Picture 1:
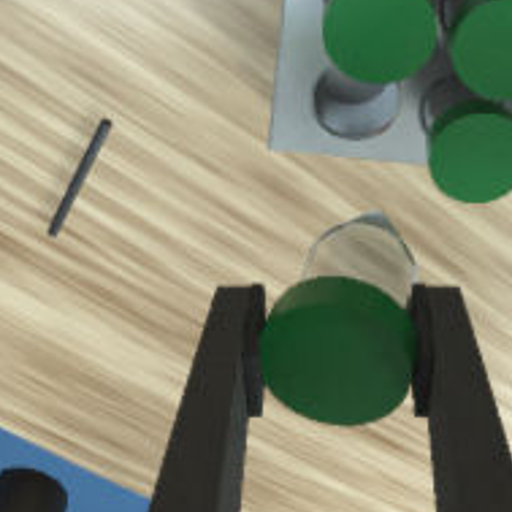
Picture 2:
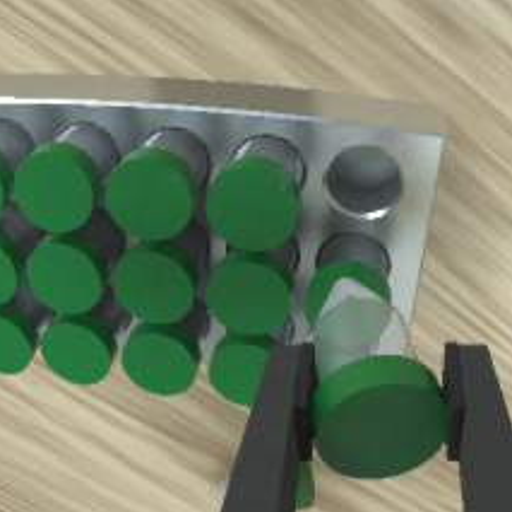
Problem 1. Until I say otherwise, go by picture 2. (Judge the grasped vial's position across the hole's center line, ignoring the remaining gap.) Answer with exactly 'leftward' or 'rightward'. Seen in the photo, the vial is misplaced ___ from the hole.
leftward

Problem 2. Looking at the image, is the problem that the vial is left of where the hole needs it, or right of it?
It's left of it.

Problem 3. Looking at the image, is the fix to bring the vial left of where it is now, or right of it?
The fix is to bring it right.

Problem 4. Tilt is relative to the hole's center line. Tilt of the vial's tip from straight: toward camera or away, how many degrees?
Toward, 2°

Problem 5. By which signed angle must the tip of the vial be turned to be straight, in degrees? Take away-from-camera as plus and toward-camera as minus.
+2°

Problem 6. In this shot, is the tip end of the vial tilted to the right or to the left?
It's tilted to the left.
